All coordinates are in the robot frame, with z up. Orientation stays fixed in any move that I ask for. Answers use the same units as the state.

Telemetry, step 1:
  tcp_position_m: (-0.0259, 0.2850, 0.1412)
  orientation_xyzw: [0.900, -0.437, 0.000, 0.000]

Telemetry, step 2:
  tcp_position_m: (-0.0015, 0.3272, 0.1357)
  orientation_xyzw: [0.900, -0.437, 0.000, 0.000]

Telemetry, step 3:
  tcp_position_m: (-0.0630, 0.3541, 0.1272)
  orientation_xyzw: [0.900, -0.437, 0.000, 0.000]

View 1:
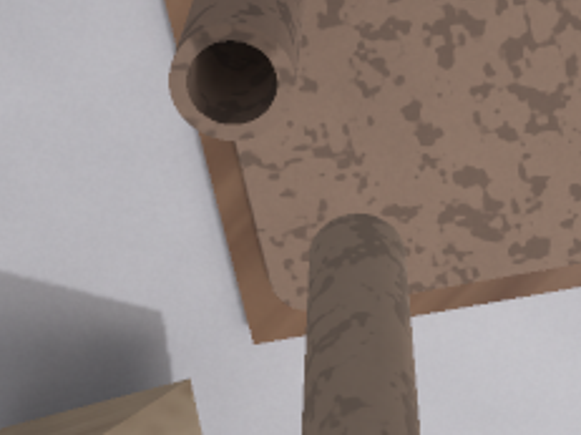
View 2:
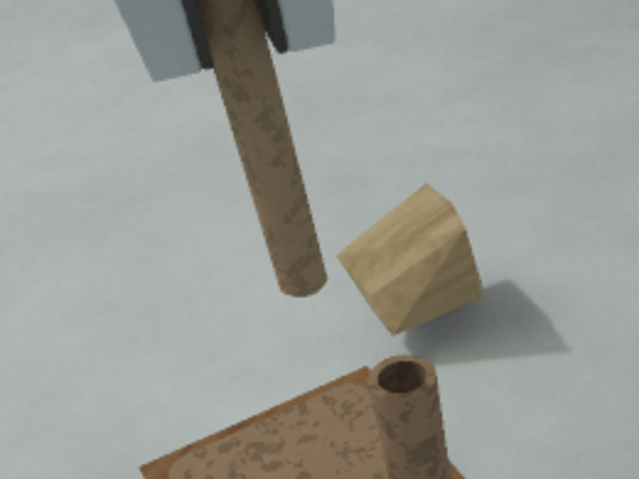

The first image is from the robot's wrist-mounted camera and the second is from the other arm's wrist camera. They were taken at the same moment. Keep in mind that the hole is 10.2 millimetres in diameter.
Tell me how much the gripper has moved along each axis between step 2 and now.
(-0.0615, 0.0269, -0.0085)

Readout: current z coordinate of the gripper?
0.1272

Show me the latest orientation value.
[0.900, -0.437, 0.000, 0.000]
